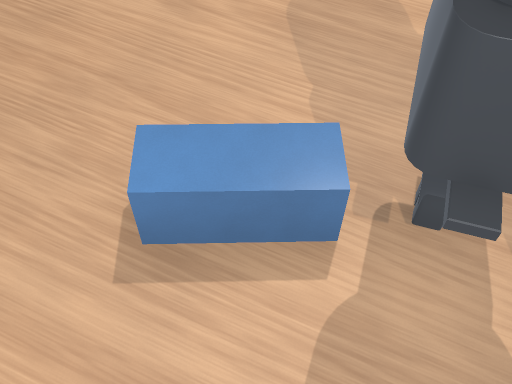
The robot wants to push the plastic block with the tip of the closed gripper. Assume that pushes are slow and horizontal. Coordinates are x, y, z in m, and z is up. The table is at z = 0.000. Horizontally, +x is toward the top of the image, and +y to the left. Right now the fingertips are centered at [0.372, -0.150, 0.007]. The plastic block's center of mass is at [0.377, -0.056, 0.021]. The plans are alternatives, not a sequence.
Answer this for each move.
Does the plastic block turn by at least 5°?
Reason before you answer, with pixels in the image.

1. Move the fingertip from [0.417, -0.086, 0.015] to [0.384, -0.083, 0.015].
Center of mass: [239, 184]
Path: [297, 132] to [293, 180]
Looking along the push, its line passes 0.026 m left of the center of mass.
Pushing on the left turns it clockwise.
Answer: Yes.

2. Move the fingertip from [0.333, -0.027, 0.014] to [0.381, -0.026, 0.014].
Center of mass: [239, 184]
Path: [171, 272] to [178, 185]
Looking along the push, its line passes 0.030 m left of the center of mass.
Pushing on the left turns it clockwise.
Answer: Yes.

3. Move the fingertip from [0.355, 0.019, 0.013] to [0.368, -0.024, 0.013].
Center of mass: [239, 184]
Path: [77, 229] to [171, 209]
The line of the push goes through the center of mass.
That leaves almost no lever to turn it.
Answer: No.

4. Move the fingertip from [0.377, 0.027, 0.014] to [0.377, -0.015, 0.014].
Center of mass: [239, 184]
Path: [70, 192] to [157, 192]
The line of the push goes through the center of mass.
That leaves almost no lever to turn it.
Answer: No.
